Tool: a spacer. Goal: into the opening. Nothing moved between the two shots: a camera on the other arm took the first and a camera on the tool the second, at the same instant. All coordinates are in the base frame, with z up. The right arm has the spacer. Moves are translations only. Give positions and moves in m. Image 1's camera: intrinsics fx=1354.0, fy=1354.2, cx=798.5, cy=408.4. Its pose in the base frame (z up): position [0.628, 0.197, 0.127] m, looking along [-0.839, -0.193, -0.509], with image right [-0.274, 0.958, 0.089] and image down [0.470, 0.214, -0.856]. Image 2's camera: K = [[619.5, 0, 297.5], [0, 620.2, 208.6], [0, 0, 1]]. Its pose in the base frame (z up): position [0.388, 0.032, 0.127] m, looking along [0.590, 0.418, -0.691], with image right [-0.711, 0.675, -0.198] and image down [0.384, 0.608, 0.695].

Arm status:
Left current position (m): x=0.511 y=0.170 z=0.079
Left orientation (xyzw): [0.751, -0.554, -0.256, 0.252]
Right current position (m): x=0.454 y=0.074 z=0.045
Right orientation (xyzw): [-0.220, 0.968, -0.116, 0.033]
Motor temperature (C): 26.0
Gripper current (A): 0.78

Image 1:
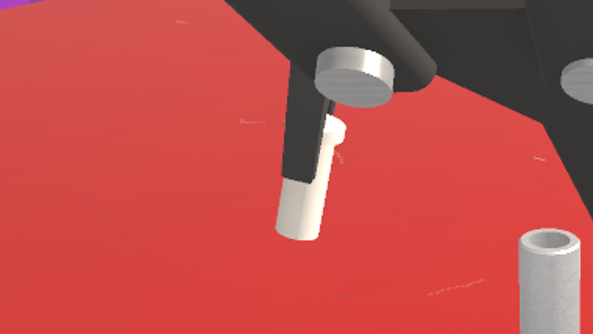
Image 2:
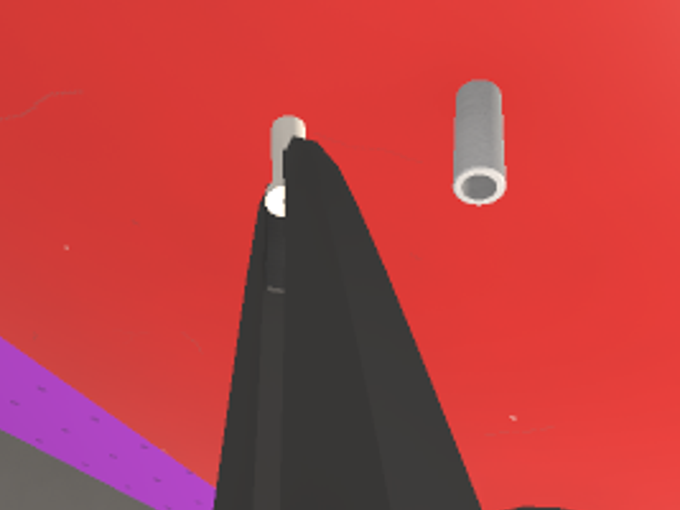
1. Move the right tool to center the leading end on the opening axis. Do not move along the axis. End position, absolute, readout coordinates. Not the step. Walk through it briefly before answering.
Now at x=0.454 y=0.074 z=0.045
Move by x=-0.020 y=0.034 z=0.000
x: 0.454 - 0.020 = 0.434
y: 0.074 + 0.034 = 0.108
z: 0.045 + 0.000 = 0.045
Answer: x=0.434 y=0.108 z=0.045

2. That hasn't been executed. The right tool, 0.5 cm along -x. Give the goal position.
x=0.449 y=0.074 z=0.045
